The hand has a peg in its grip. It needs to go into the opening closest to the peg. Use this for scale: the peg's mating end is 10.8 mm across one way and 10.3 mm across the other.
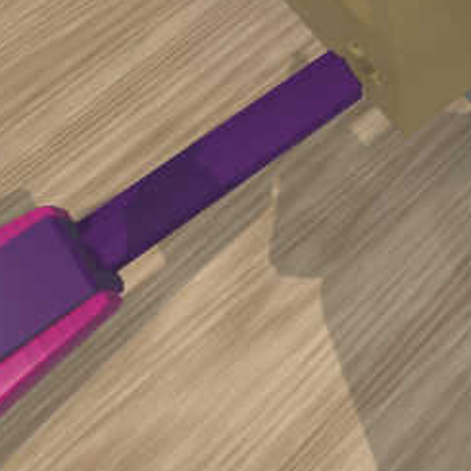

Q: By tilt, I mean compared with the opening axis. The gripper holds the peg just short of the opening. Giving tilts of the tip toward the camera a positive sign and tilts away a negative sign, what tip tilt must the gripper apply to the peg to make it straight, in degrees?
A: -2°
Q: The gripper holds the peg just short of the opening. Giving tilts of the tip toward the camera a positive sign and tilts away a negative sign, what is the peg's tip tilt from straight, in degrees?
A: +2°
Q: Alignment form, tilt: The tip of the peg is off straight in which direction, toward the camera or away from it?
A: The tip is off straight by 2° toward the camera.
